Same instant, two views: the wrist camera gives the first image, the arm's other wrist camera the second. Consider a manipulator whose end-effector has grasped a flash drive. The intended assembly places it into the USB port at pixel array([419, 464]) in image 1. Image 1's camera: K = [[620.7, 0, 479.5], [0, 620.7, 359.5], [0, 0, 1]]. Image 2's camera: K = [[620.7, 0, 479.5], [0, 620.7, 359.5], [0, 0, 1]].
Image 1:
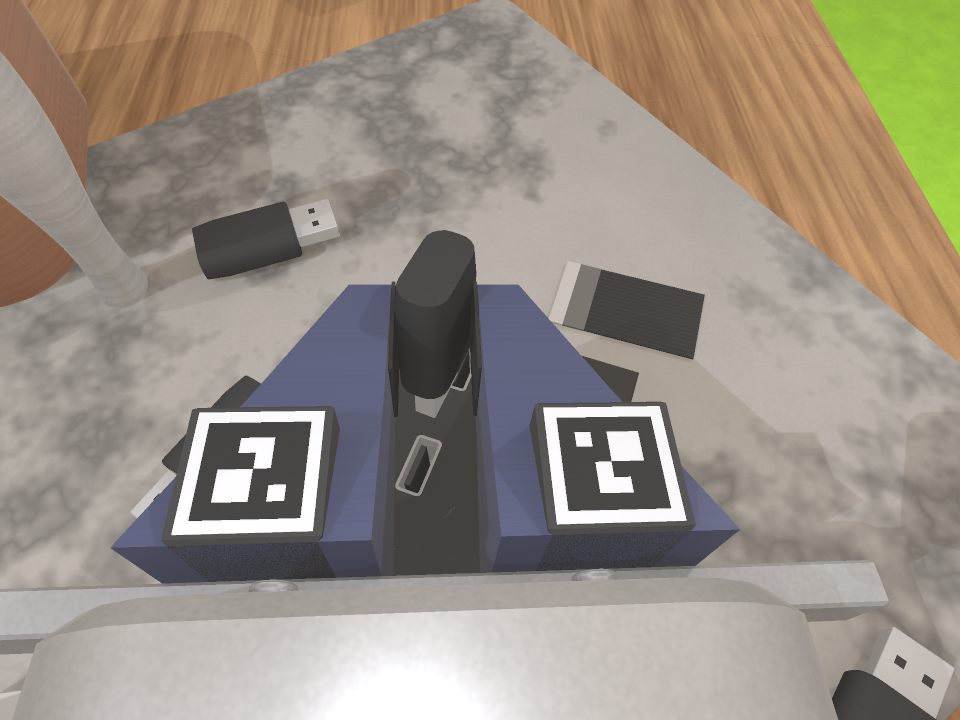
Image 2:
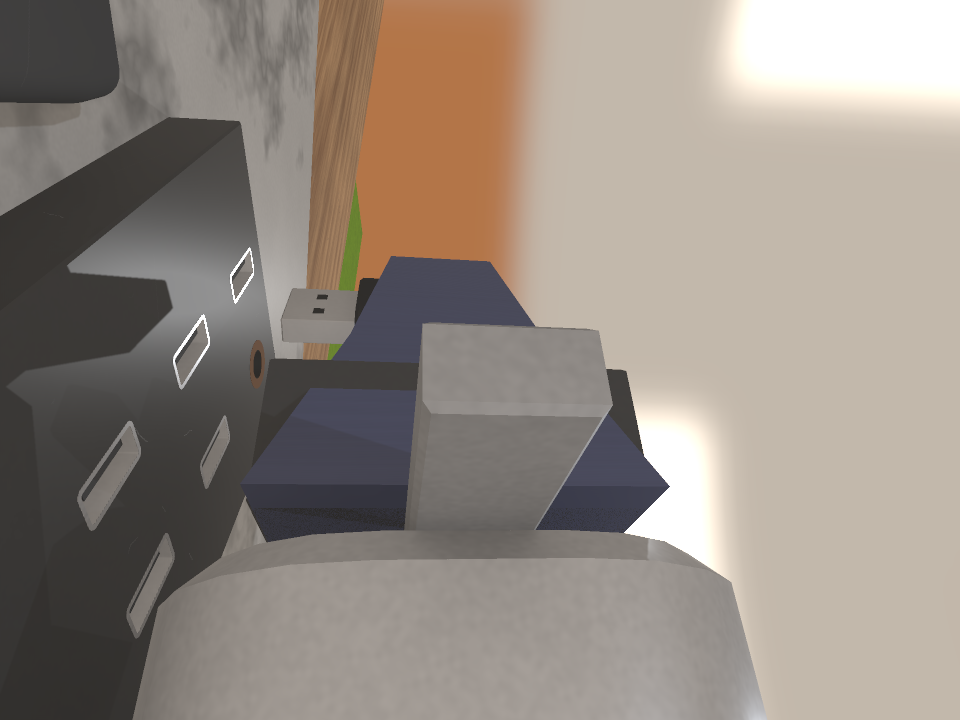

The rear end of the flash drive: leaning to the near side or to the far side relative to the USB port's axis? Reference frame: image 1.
far side
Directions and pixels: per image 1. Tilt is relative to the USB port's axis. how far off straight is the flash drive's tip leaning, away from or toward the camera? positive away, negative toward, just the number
-2°
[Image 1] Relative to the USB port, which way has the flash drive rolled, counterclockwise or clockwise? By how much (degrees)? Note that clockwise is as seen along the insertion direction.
clockwise, 2 degrees
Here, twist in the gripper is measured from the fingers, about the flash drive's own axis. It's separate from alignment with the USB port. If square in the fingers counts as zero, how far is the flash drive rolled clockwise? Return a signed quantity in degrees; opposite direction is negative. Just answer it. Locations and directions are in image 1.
+25
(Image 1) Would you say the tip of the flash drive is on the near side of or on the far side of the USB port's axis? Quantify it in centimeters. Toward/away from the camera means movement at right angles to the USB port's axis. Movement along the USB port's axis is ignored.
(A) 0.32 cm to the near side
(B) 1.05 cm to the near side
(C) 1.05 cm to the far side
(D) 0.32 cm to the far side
C
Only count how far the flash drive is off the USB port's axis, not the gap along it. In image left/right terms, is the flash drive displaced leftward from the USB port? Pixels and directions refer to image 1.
No
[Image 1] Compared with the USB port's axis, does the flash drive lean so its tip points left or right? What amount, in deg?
left, 4 degrees
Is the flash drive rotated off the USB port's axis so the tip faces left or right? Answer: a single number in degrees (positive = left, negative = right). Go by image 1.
+4
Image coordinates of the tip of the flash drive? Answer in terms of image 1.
[436, 392]
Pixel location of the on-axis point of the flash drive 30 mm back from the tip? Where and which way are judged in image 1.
[436, 303]
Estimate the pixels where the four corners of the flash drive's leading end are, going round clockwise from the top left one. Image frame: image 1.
[438, 366], [457, 374], [435, 418], [415, 411]
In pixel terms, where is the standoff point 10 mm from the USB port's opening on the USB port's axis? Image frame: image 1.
[414, 446]
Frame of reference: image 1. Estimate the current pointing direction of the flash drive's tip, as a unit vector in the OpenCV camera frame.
[-0.06, 0.55, 0.83]
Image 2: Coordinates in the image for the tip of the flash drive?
[287, 314]
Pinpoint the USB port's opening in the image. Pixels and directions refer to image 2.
[192, 350]
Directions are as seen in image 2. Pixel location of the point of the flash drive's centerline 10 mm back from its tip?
[346, 316]
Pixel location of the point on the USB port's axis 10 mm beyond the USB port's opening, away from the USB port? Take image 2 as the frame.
[258, 352]
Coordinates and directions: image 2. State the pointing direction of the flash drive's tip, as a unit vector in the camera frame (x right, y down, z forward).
[-0.99, -0.03, -0.13]
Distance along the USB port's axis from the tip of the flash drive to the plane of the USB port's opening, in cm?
1.17 cm
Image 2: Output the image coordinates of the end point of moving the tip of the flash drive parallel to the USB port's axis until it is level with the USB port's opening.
[218, 311]
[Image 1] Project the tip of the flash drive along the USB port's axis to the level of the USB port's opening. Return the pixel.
[440, 416]
